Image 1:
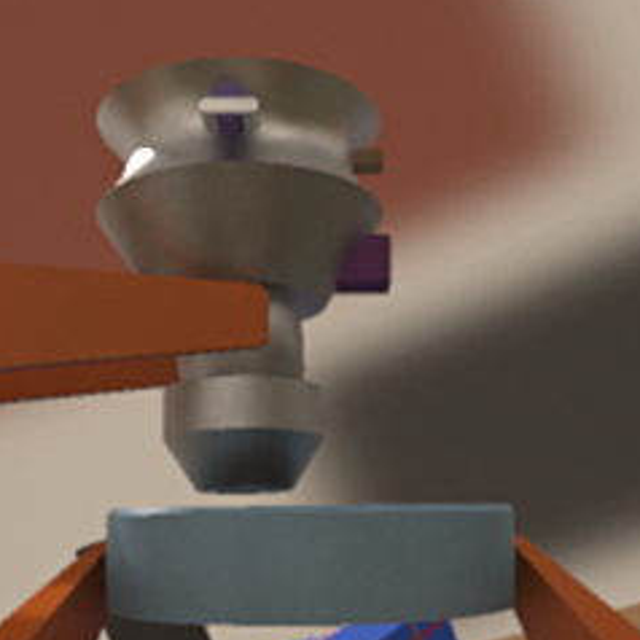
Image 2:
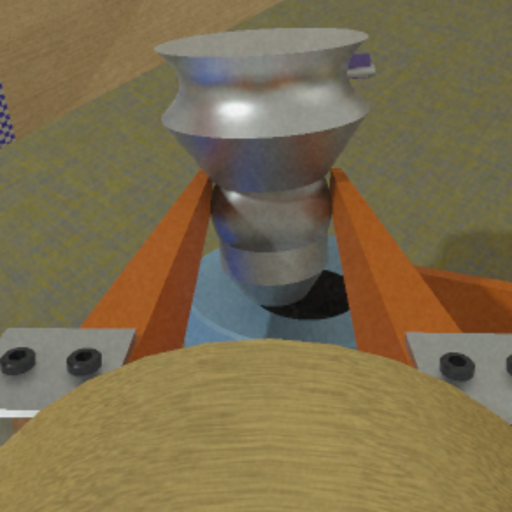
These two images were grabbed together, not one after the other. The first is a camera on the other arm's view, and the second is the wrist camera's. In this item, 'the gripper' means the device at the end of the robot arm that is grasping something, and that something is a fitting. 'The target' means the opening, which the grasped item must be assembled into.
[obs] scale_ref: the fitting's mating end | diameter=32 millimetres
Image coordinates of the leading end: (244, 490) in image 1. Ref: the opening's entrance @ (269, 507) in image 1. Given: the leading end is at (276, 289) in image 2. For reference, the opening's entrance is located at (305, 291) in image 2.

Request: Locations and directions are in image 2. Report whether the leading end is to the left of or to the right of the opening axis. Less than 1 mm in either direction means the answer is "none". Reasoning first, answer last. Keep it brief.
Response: Leading end at (276, 289), opening at (305, 291)
Gap along the axis ≈ 3.4 mm
Pushed straight in, it lands at (276, 299)
Its miss has a component of 28.8 px to the left
Scale that way ≈ 3.29 px/mm
Offset = 28.8 / 3.29 = 8.8 mm
=> Left
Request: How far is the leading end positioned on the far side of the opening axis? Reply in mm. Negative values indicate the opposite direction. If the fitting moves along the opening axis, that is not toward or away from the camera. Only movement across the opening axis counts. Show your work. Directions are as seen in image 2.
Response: Image 2: leading end at (276, 289), opening at (305, 291)
Image 1: leading end at (244, 490), opening at (269, 507)
Let g be the gap along the axis, d the offset away from image 2's camera, and s the offset to the right in image 2
s ≈ -8.8 mm
In image 2 it looks 0.3 mm out along the axis: 0.88 g + 0.48 d + 0.01 s = 0.3
In image 1 it looks -4.9 mm across the axis (right is positive): 1.0 d - 0.08 s = -4.9
Solving: g = 3.5 mm, d = -5.6 mm
=> -5.6
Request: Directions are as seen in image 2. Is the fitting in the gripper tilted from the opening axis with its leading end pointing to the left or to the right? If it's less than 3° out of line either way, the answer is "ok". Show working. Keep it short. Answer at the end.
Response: Leading end at (276, 289)
50 mm back along its center line: (266, 127)
If it were straight, that would be at (278, 127)
The difference has a component of 11.5 px to the left
At about 3.55 px/mm, that's 11.5 / 3.55 = 3.2 mm
Its tail end leans asin(3.2 / 50) = 4° that way, so its leading end points to the right
=> Right
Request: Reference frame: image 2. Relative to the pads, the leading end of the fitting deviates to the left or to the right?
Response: Right
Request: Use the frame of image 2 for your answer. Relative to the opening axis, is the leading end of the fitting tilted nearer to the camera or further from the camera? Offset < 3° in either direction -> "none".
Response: none
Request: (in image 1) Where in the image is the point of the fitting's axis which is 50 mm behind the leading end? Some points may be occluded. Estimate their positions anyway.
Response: (241, 245)
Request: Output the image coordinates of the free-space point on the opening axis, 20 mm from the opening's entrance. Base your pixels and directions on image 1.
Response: (269, 401)
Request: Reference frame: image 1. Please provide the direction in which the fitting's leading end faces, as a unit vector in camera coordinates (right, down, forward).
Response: [0.02, 0.99, -0.13]
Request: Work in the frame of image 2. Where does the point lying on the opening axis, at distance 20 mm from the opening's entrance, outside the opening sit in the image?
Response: (306, 230)
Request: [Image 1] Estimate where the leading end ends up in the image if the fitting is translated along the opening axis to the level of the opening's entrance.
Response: (244, 507)
